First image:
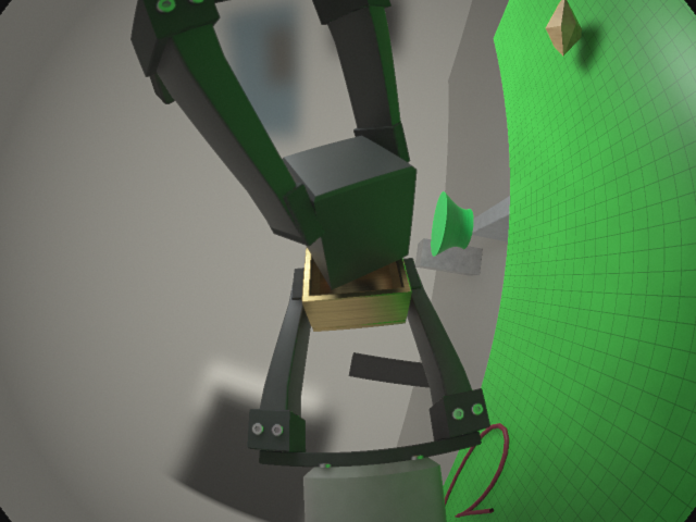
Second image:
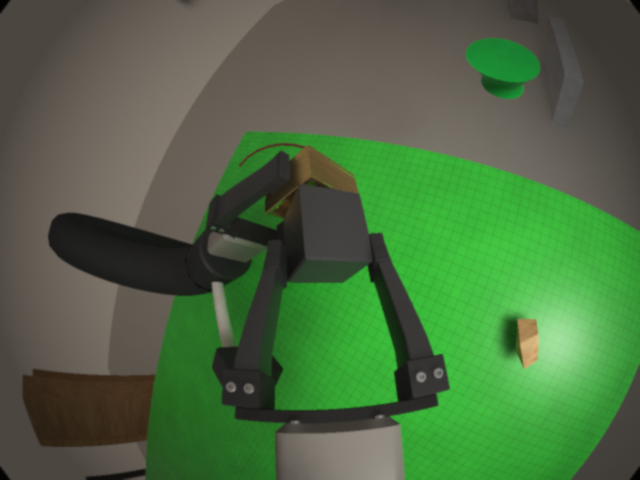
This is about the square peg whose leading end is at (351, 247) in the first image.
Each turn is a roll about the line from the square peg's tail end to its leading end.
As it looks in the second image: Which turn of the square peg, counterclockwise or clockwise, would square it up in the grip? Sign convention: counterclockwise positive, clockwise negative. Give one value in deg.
+23
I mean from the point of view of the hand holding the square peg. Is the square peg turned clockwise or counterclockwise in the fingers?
clockwise
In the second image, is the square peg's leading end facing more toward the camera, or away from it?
away
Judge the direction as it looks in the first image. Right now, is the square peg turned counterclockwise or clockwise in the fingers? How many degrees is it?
clockwise, 23 deg
